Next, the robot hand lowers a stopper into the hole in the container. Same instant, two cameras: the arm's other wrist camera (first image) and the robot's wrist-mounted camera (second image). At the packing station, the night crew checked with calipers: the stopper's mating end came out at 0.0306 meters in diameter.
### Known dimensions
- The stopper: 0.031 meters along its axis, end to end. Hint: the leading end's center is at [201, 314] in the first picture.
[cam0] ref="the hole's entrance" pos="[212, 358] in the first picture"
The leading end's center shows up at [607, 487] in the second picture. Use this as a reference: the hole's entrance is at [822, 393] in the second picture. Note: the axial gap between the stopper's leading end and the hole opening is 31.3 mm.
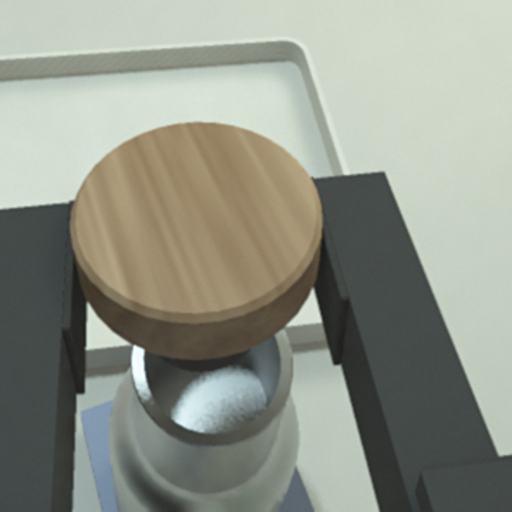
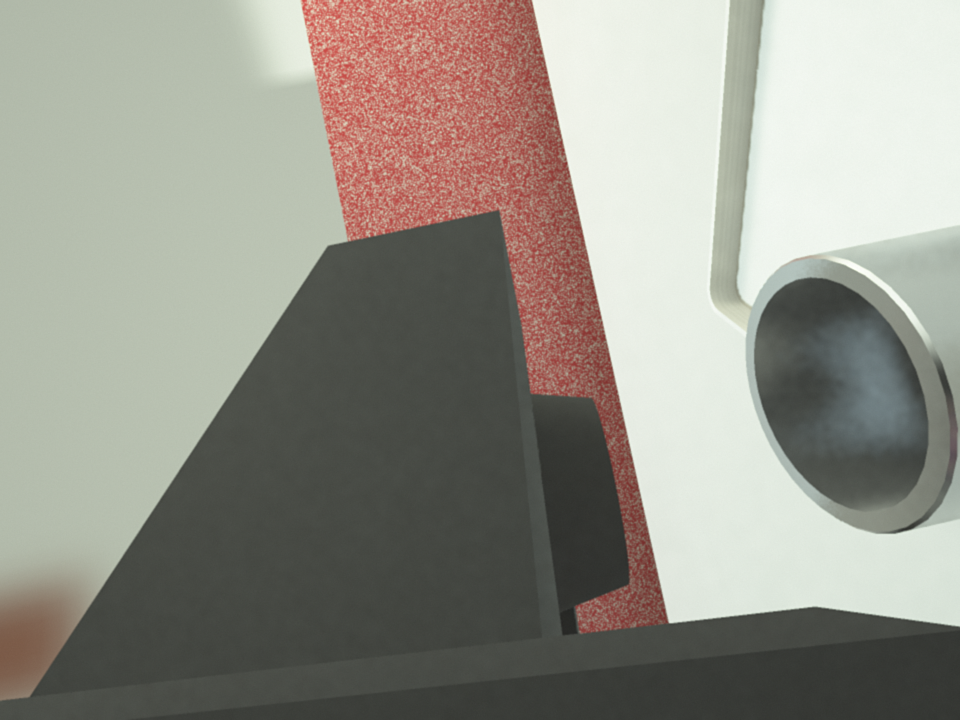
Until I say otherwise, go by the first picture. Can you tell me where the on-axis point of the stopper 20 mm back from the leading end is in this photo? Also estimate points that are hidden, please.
[198, 247]
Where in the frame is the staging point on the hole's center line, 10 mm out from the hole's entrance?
[214, 338]
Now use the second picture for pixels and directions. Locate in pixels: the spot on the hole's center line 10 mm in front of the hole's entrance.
[751, 408]
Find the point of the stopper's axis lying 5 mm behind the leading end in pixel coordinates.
[569, 492]
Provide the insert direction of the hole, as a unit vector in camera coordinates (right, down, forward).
[0.98, -0.20, 0.04]
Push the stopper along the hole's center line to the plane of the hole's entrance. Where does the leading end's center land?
[839, 436]
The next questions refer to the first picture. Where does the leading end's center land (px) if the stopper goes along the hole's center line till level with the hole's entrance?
[195, 379]
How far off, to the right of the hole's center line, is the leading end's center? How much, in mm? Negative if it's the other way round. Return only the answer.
-3
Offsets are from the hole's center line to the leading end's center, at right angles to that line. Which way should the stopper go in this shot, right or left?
It should go right.
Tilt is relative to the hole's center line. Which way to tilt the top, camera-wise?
Toward the camera.
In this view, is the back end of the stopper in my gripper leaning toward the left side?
Yes
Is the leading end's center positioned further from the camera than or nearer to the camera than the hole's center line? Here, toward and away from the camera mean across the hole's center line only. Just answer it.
Nearer
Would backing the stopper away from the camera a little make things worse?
No
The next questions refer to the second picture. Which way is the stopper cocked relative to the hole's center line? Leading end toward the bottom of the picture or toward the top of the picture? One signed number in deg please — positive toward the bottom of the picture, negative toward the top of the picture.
4
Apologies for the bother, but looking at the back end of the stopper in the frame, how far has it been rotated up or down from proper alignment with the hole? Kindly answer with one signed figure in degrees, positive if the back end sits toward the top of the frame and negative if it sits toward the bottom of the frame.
+4°
